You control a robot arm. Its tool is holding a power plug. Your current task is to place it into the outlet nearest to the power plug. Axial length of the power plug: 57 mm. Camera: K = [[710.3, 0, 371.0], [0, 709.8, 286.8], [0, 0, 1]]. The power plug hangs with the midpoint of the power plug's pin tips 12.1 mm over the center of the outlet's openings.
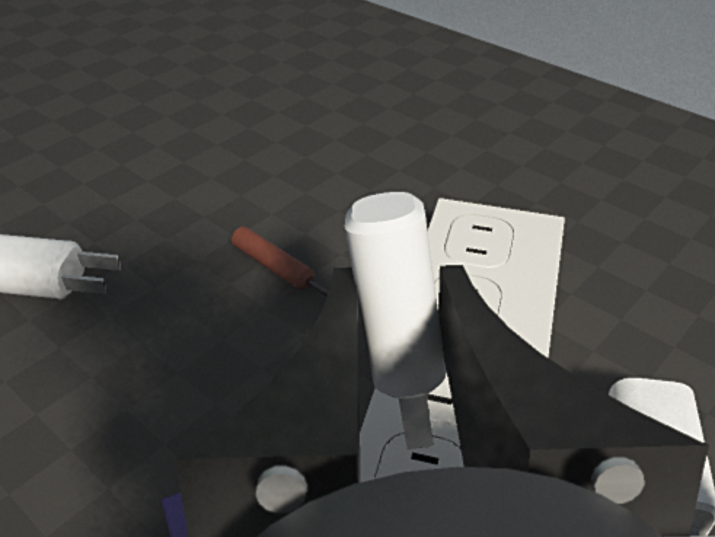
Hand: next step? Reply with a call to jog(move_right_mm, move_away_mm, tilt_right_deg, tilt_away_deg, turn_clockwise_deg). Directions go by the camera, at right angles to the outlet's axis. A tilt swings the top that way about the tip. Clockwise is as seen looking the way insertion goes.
jog(1.0, -6.0, 11, -18, 17)
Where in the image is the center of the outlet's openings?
(419,479)
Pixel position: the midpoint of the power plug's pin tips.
(418,430)
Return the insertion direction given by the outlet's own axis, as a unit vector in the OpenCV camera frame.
[0.01, 0.73, 0.69]
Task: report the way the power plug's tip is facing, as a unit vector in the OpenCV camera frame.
[0.16, 0.90, 0.41]
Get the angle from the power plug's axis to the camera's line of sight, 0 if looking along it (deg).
54 deg
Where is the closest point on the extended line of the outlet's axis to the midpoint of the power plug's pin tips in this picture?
(421,452)
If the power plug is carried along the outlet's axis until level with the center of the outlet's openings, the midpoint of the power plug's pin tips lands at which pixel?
(417,458)
